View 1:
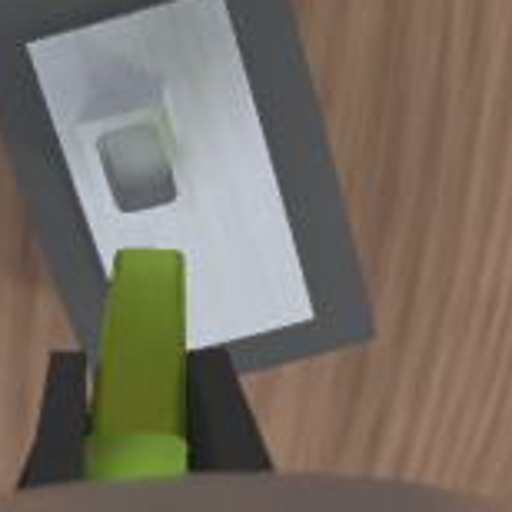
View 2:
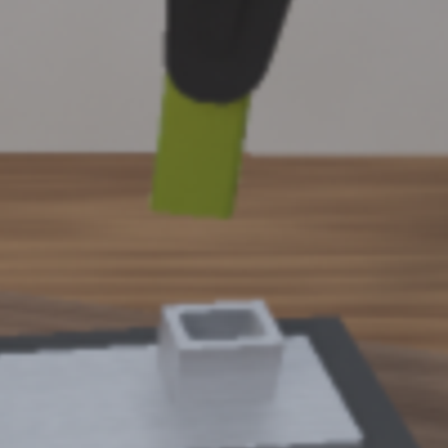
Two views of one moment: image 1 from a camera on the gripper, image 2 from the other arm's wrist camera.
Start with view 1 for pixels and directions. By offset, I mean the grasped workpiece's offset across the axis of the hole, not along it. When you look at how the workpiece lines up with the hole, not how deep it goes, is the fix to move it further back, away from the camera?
No
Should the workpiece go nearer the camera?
Yes
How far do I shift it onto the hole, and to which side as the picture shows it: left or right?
4.0 mm to the left
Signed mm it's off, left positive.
-4.0 mm
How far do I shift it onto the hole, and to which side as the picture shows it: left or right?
4.0 mm to the left
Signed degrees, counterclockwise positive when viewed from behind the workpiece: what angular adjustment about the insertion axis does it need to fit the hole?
+17
